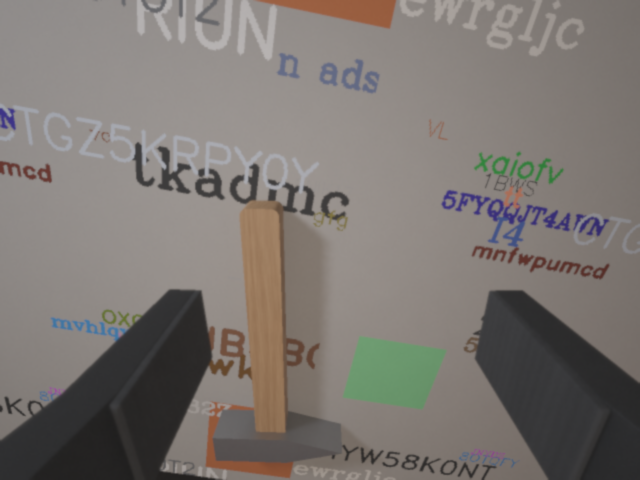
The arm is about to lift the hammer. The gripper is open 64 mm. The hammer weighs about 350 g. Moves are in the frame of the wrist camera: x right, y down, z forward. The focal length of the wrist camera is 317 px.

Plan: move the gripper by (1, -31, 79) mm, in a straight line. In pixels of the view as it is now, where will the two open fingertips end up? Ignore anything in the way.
(268, 216) and (400, 216)

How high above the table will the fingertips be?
31 mm

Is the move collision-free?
Yes.

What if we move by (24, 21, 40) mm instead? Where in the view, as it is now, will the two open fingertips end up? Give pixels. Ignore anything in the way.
(313, 351) and (491, 352)

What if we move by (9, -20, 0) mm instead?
(246, 242) and (520, 241)

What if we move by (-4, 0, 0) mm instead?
(191, 324) and (463, 325)

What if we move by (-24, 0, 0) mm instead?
(105, 324) and (376, 325)
